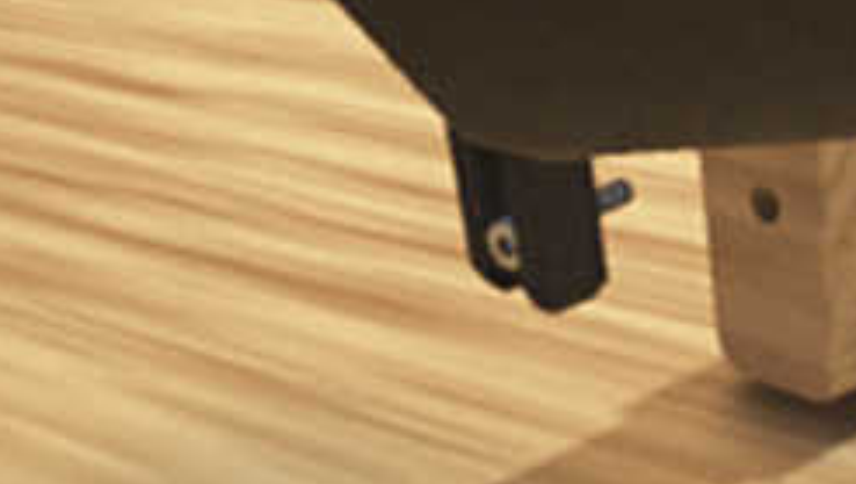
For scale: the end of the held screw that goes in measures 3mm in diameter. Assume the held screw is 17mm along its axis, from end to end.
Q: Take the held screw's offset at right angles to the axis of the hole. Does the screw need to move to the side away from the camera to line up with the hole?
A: Yes

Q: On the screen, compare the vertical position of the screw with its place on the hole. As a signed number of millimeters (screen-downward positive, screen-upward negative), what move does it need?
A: +7 mm

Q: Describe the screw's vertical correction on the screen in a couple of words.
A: Move it down

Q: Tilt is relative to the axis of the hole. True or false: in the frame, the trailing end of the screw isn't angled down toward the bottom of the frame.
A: False

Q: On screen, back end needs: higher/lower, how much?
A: Higher, 3°

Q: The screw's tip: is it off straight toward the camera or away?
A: Away, by 7°.
